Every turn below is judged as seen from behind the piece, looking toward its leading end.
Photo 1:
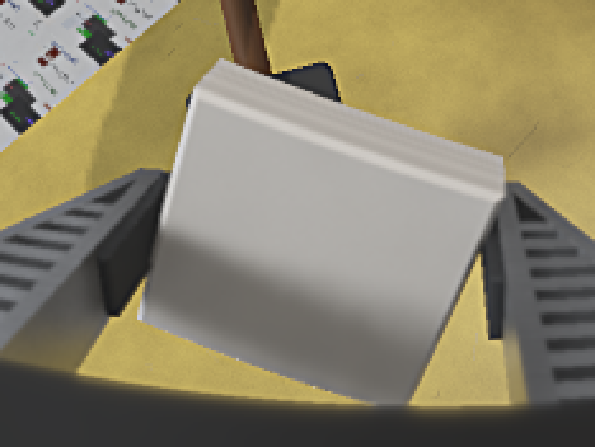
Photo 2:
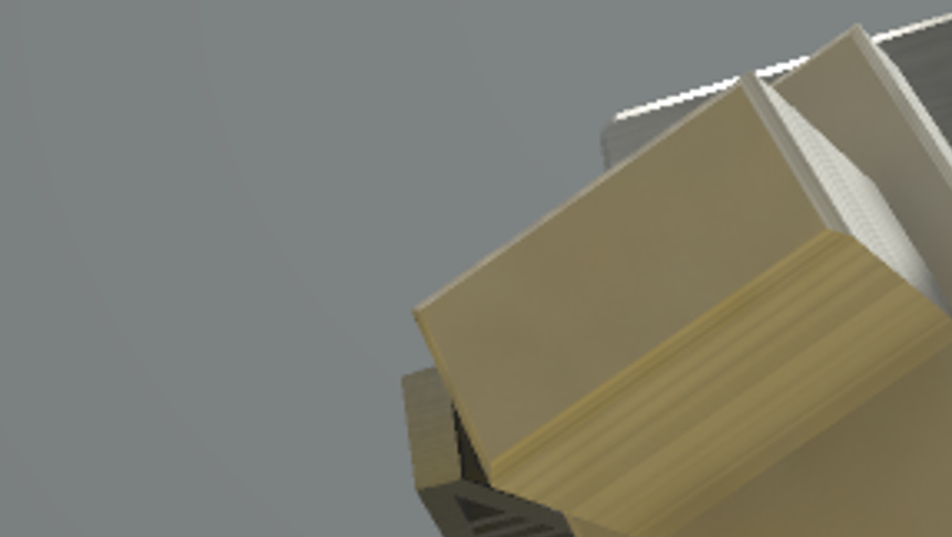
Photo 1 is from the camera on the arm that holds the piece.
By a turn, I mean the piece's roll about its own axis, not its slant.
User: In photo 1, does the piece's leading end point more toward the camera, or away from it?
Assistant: Away
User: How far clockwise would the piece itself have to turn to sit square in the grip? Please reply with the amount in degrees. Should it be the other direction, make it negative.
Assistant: -19
